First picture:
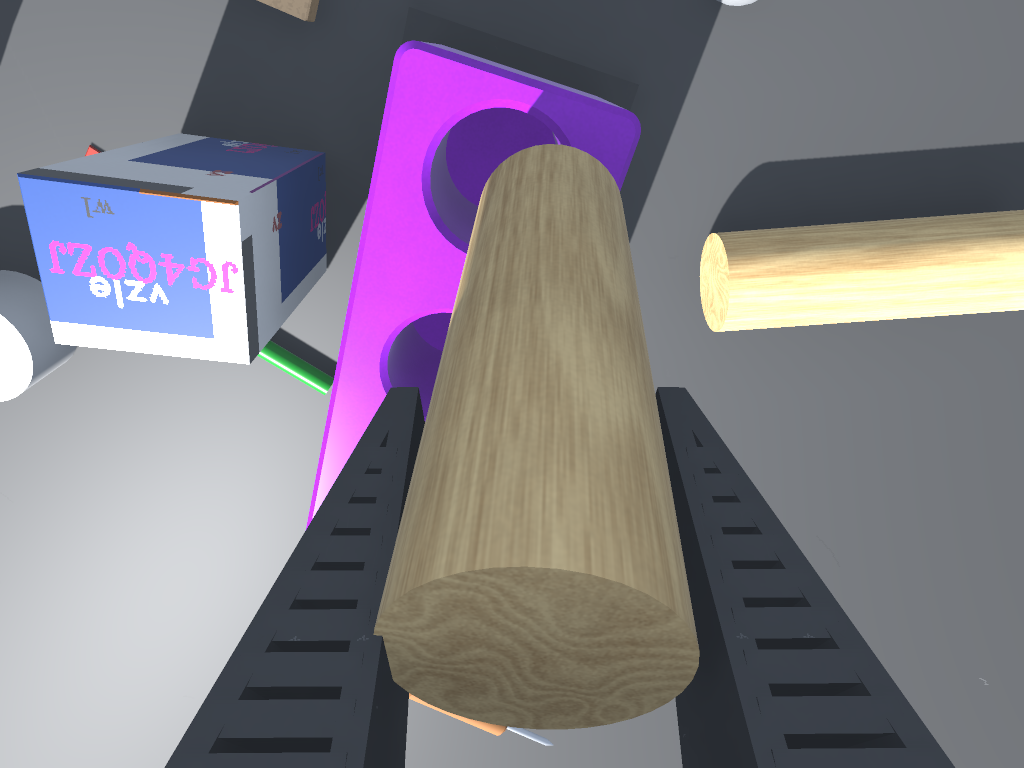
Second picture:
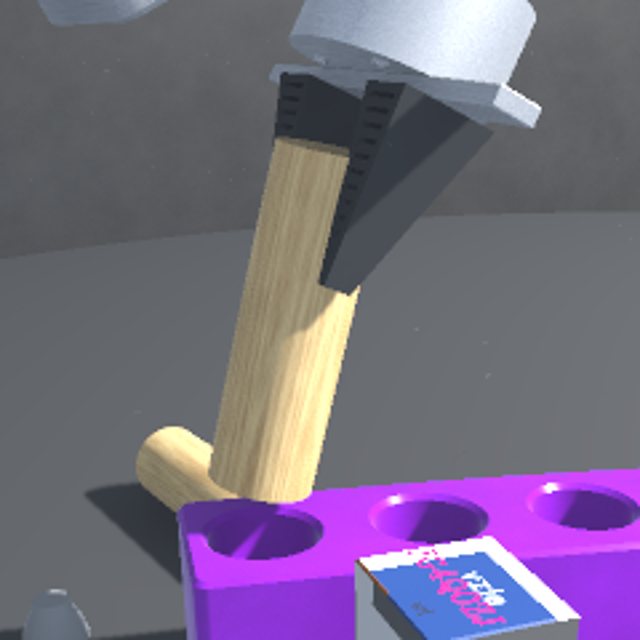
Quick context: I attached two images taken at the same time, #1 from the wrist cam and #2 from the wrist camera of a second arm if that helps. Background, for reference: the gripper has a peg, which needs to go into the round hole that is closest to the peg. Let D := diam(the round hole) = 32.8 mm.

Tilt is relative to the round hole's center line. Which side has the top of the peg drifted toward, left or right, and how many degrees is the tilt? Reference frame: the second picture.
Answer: Right, 13°

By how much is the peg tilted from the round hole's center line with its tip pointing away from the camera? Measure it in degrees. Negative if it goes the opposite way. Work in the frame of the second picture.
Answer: -1

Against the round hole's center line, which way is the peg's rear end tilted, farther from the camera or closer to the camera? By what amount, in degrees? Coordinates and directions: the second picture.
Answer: 1° farther
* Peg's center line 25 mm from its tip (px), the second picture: (276, 402)
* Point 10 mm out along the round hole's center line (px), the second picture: (261, 500)
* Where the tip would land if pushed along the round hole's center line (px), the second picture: (261, 514)
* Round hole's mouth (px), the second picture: (262, 531)
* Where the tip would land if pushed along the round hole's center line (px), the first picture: (547, 205)

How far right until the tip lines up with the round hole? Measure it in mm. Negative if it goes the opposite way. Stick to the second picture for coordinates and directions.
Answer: 0.2
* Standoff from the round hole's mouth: 11.3 mm
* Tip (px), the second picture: (259, 480)
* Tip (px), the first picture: (550, 216)
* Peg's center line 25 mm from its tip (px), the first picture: (548, 273)
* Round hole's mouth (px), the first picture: (500, 185)
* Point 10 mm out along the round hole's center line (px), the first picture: (500, 193)

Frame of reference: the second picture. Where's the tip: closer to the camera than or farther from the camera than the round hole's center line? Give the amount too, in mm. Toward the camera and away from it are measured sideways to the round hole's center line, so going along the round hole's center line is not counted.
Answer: 11.9 mm farther

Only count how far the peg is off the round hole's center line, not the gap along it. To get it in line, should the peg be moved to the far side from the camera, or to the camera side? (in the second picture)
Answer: To the camera side, 11.9 mm.

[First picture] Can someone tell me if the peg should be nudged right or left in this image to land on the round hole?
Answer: It should be nudged left.
